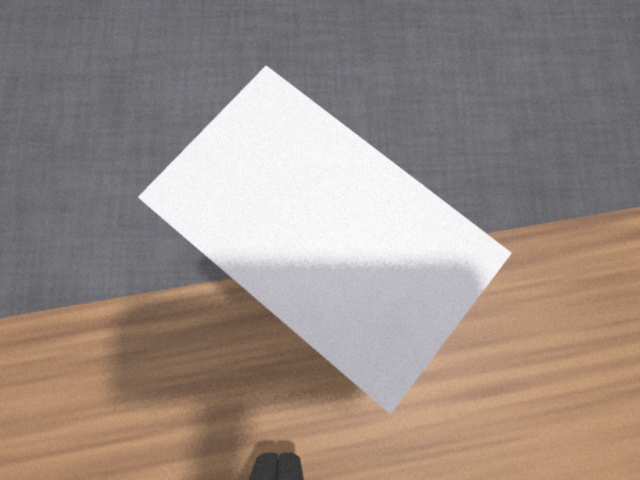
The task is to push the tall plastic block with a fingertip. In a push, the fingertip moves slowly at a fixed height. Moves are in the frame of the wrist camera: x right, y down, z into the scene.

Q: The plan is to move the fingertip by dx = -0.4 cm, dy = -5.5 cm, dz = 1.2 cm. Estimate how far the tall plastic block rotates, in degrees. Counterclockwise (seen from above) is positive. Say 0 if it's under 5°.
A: -27
